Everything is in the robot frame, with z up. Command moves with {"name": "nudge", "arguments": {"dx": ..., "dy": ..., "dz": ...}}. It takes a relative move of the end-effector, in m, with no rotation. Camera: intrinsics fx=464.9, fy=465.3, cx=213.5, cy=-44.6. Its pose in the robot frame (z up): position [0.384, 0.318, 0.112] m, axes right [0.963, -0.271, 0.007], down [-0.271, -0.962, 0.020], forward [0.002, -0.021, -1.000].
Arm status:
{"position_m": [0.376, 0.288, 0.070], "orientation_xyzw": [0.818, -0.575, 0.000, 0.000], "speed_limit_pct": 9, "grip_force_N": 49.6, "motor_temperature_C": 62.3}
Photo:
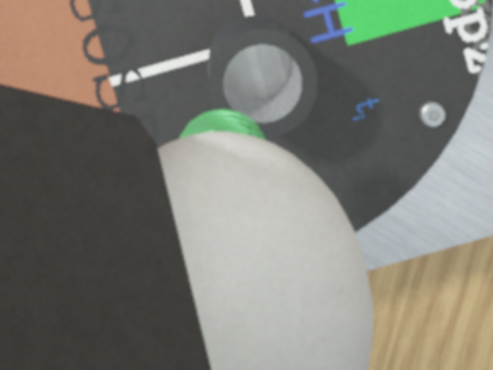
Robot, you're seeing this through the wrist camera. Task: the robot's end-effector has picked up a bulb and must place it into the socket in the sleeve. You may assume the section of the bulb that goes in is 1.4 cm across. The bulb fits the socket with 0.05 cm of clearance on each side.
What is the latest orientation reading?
[0.818, -0.575, 0.000, 0.000]
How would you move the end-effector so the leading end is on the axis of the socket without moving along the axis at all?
{"name": "nudge", "arguments": {"dx": 0.009, "dy": 0.003, "dz": 0.000}}
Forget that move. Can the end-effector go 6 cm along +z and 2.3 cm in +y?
{"name": "nudge", "arguments": {"dx": 0.000, "dy": 0.023, "dz": 0.060}}
